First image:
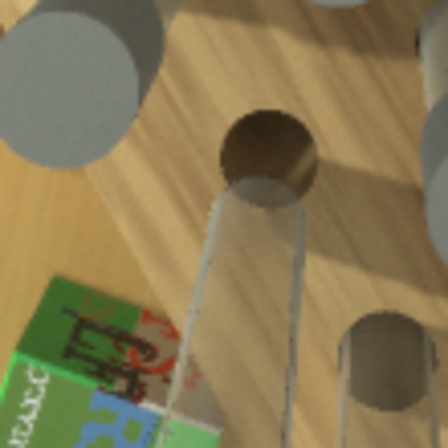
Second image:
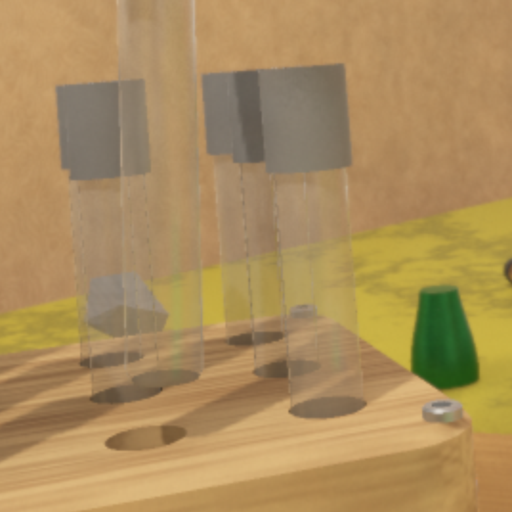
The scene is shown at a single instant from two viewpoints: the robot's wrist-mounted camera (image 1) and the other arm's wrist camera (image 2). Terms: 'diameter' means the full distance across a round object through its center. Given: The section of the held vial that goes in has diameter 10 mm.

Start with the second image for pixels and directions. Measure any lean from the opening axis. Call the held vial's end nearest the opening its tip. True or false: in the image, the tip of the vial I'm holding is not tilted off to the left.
False
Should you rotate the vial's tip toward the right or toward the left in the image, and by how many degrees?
Toward the right, 3°
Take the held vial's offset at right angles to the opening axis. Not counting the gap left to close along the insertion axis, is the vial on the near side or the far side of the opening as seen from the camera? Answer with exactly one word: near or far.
near
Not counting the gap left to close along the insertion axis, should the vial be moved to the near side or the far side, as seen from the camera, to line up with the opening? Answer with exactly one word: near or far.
far
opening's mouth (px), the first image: [269, 159]
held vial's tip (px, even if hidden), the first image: [258, 220]
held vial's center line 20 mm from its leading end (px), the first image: [243, 320]
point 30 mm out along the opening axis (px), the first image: [244, 280]
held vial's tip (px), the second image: [165, 378]
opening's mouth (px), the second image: [146, 437]
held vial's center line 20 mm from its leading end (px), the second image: [161, 222]
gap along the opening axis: 7.8 mm
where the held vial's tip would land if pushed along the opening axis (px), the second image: [169, 438]
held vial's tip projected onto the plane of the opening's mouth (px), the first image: [264, 191]
